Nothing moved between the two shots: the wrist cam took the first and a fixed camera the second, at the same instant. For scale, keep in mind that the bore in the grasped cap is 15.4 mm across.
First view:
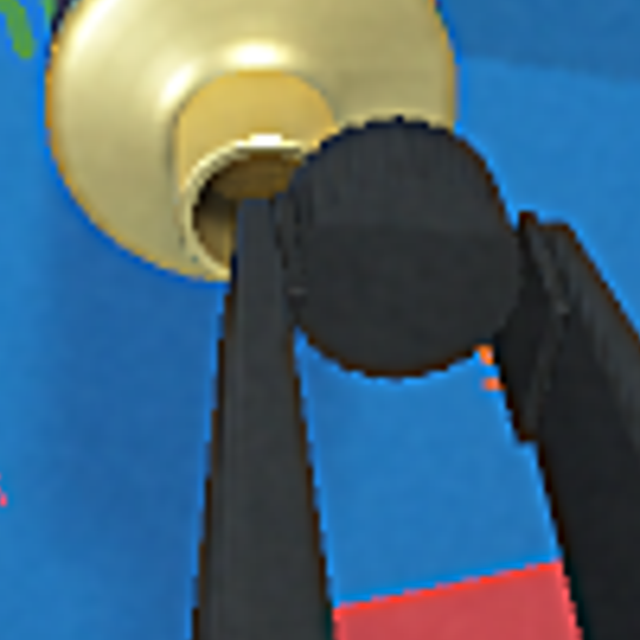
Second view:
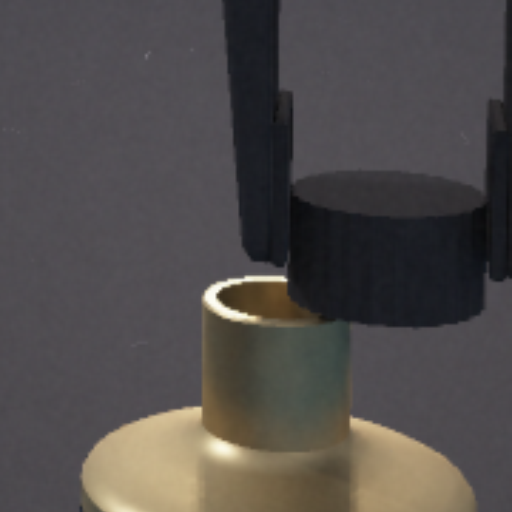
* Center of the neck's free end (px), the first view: (264, 216)
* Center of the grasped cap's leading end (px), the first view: (389, 216)
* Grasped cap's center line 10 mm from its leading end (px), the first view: (404, 276)
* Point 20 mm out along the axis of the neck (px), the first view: (278, 350)
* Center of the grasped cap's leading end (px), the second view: (384, 298)
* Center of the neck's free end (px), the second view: (276, 299)
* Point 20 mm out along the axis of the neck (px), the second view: (278, 109)
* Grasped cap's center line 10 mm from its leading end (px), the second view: (386, 202)
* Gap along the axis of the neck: 0.5 mm
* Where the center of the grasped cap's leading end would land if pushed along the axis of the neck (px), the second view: (384, 302)
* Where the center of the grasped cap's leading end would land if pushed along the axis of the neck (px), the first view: (388, 213)

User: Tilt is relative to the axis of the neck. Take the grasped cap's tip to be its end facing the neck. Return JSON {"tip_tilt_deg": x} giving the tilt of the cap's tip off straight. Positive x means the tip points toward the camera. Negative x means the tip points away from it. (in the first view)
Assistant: {"tip_tilt_deg": -2}

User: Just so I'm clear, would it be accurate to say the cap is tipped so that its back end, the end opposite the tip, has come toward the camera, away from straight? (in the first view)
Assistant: Yes

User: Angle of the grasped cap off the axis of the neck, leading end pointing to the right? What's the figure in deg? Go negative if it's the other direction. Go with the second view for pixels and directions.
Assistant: 0

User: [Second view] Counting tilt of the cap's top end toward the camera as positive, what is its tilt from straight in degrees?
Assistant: -2°

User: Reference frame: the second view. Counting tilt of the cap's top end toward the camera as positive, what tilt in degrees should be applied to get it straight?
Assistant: 2°
